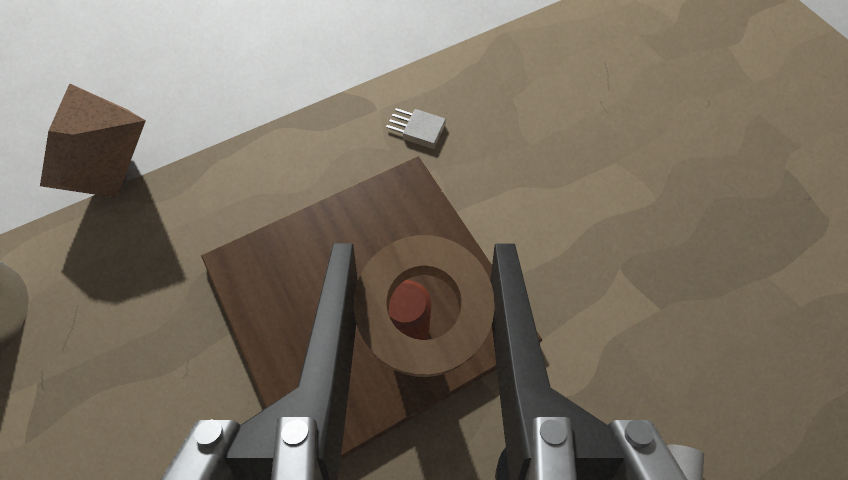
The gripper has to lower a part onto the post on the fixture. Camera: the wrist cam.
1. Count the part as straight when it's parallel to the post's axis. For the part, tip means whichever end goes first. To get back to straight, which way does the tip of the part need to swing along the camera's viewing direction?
Toward the camera

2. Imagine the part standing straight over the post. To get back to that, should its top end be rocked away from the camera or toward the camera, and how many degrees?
Away from the camera, 9 degrees.

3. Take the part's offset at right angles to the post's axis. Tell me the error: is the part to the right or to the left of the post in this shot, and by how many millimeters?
To the right, 5.4 millimeters

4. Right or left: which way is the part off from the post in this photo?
It's off to the right.

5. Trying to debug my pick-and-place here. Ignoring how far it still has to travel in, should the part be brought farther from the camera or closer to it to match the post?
Farther

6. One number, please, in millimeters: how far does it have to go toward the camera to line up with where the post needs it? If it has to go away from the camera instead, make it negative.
-11.0 mm

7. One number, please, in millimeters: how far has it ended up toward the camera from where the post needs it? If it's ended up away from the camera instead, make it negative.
+11.0 mm
